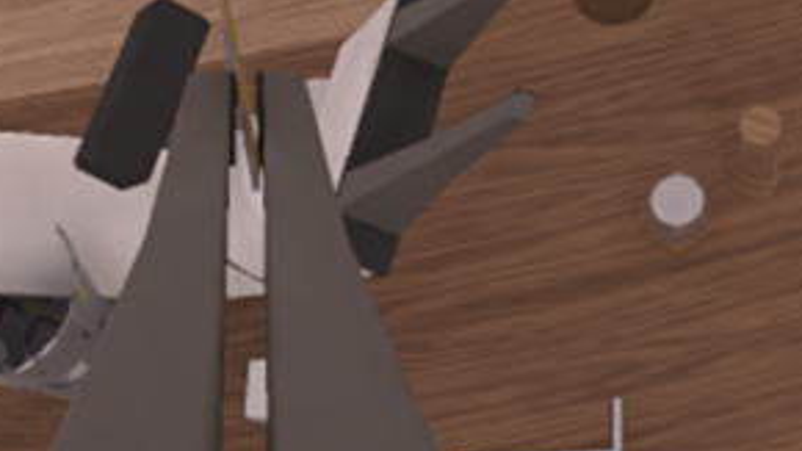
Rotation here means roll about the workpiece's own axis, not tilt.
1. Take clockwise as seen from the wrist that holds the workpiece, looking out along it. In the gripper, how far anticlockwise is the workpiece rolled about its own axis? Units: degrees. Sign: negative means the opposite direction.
11
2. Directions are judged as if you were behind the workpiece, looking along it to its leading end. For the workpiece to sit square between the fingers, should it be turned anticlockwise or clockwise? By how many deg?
clockwise, 11 deg
